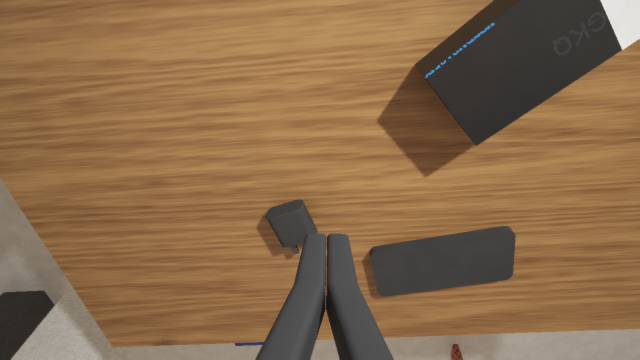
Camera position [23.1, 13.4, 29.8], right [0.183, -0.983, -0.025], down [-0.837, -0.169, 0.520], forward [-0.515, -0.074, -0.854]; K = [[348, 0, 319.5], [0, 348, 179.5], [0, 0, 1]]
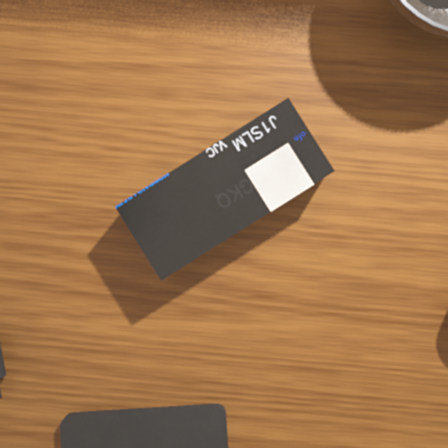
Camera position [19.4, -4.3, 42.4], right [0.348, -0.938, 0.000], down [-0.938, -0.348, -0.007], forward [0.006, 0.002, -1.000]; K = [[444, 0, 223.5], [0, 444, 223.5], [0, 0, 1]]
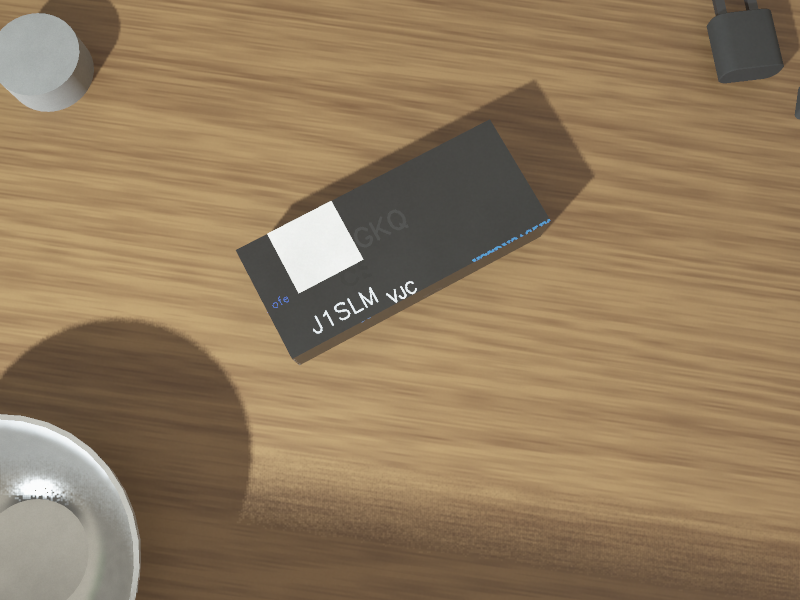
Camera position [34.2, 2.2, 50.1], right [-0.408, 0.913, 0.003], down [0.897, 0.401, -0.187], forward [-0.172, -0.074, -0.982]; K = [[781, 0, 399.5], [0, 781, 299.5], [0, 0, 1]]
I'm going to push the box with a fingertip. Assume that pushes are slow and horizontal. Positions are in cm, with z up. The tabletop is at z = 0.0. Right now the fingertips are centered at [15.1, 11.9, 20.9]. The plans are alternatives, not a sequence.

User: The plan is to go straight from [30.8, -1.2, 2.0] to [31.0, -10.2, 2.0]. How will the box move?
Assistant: It slides, and turns clockwise by about 20° (seen from above).

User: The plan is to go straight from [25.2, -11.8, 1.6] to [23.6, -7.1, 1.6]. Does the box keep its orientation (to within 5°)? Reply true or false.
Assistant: false

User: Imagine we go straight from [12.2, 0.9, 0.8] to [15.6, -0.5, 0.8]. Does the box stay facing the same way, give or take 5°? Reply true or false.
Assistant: true

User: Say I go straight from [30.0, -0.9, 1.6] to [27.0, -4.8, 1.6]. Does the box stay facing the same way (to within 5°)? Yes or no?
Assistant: No

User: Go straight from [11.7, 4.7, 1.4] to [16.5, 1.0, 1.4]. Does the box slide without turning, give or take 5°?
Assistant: Yes.

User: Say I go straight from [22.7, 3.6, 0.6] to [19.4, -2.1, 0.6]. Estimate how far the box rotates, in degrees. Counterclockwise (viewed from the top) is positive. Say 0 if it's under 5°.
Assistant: 31

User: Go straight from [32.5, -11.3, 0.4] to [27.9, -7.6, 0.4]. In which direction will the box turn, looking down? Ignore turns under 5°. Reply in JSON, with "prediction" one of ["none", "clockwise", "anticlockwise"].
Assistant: {"prediction": "none"}

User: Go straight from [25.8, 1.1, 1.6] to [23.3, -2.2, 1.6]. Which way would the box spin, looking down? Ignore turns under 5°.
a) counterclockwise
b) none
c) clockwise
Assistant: b

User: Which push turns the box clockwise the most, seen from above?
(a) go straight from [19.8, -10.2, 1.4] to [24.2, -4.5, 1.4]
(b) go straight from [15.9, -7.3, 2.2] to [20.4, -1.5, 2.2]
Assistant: (b)
